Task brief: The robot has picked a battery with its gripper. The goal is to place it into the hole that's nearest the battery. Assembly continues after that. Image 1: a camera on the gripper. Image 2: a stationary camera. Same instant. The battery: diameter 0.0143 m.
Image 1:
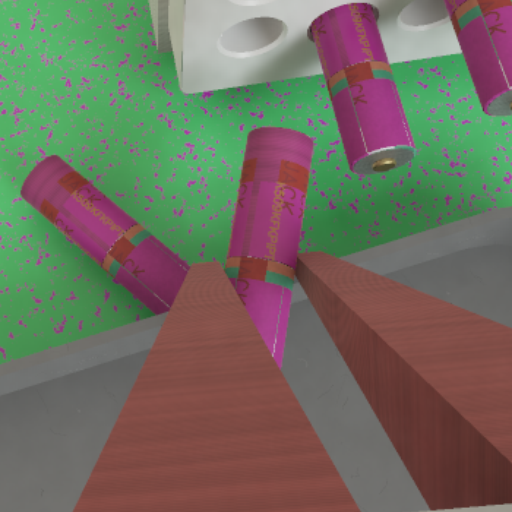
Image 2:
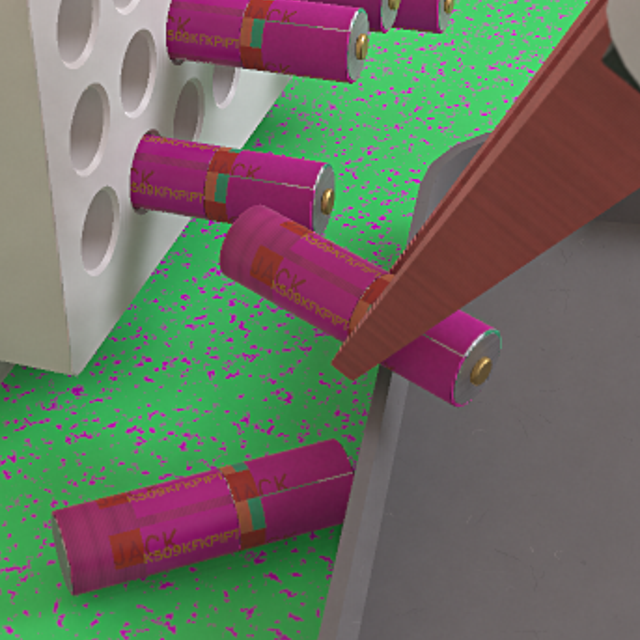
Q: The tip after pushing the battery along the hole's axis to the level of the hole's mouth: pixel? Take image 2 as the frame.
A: (99, 215)

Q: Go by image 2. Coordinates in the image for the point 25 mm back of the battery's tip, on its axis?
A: (356, 302)

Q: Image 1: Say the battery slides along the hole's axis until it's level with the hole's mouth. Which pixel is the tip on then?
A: (254, 30)

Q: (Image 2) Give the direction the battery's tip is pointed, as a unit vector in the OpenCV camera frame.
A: [-0.75, -0.42, 0.51]

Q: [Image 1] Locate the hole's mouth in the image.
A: (252, 38)

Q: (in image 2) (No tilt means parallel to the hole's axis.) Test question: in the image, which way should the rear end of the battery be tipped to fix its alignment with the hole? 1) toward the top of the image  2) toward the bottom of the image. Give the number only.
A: 1

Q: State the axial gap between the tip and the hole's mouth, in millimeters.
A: 28 mm

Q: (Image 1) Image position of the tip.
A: (280, 138)

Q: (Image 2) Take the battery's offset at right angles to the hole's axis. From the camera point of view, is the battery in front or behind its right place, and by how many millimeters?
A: In front, 2 mm

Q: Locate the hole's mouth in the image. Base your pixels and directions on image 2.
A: (100, 231)

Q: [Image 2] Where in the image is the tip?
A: (244, 240)

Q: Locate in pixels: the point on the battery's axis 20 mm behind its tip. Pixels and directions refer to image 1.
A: (266, 225)

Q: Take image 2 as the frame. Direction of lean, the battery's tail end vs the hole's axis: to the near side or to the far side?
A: near side

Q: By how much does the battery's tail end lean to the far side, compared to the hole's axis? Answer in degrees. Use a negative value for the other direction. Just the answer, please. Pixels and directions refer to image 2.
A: -13

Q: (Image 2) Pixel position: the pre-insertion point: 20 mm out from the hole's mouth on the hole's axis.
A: (202, 249)
